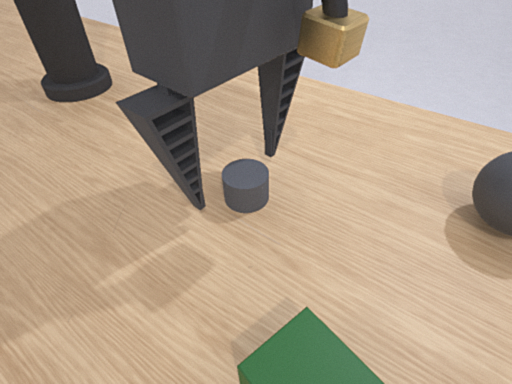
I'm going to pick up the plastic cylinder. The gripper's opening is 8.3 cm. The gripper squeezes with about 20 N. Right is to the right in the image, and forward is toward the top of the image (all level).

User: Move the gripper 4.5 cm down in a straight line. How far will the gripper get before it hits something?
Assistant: About 1.9 cm
